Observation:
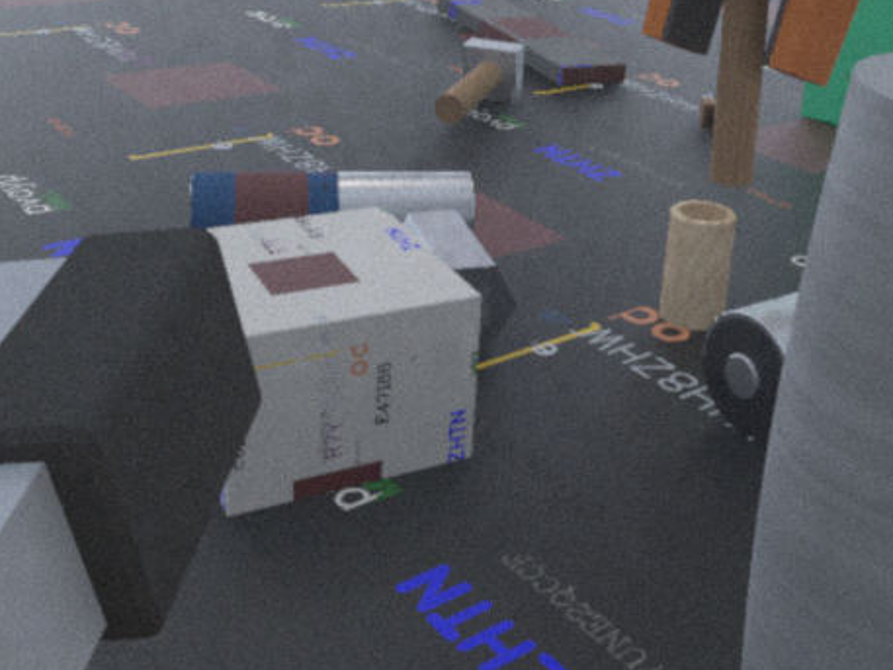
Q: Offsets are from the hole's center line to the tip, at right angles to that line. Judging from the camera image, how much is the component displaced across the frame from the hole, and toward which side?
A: 5.4 mm toward the right
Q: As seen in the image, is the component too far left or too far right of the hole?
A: Too far right
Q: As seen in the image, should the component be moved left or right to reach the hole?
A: Left
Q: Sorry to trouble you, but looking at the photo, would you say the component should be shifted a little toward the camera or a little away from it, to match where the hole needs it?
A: away
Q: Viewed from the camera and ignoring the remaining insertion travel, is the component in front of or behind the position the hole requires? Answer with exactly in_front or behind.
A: in_front
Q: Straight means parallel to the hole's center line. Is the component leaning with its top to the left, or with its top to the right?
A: Top to the left
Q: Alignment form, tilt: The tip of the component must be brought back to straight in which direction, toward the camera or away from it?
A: The tip must be brought back 3.4° toward the camera.
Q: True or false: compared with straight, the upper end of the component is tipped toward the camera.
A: True
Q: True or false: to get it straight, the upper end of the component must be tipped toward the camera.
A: False
